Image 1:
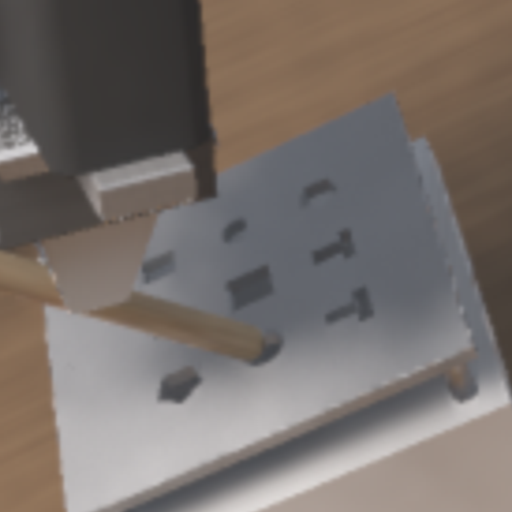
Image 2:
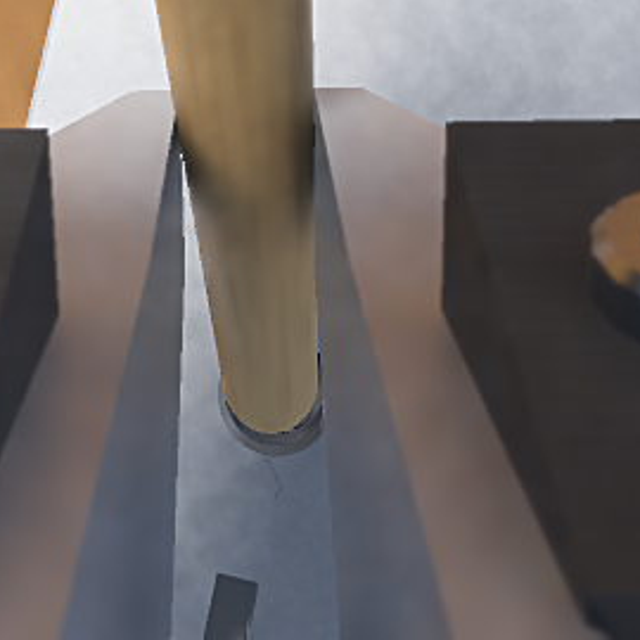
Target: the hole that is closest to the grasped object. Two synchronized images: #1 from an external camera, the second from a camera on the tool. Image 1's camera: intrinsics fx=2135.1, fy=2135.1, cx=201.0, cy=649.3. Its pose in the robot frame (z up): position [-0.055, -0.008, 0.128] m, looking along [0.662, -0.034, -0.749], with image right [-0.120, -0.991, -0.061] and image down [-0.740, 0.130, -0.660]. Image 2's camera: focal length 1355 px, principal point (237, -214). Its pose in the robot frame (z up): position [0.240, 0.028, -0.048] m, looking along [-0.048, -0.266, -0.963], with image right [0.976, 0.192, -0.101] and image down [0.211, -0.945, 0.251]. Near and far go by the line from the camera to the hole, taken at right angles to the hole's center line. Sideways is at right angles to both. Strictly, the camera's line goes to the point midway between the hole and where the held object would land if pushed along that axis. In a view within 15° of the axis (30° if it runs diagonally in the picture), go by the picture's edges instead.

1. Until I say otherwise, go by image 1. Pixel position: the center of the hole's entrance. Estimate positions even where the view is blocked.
(262, 348)

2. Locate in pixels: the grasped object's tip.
(260, 346)

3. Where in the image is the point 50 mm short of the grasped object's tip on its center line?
(26, 279)

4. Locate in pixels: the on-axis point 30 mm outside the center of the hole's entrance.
(192, 234)

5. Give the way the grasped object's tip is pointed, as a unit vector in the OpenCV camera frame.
[0.82, 0.15, 0.55]

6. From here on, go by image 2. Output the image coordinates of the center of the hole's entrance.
(276, 394)

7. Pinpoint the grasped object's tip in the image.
(272, 395)

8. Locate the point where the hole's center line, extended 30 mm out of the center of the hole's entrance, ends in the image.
(280, 585)

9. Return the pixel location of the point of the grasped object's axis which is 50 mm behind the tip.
(237, 38)

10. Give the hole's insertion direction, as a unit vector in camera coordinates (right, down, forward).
[0.02, 0.12, 0.99]

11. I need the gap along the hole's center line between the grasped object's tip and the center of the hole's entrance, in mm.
0.8 mm

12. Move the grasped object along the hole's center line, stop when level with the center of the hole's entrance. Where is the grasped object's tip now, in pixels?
(272, 392)

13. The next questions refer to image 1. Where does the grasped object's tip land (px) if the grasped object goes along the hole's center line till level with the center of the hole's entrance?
(262, 349)

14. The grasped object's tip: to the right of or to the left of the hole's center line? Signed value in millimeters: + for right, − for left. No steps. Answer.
-0.1

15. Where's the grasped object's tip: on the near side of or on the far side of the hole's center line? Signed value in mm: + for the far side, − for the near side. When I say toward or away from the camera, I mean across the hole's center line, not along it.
-0.3

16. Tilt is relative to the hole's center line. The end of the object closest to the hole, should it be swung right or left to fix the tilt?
It should be swung left.

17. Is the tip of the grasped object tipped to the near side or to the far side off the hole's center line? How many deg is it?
far side, 2 degrees

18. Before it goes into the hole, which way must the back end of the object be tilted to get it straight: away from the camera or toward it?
The back end must be tilted 2° away from the camera.
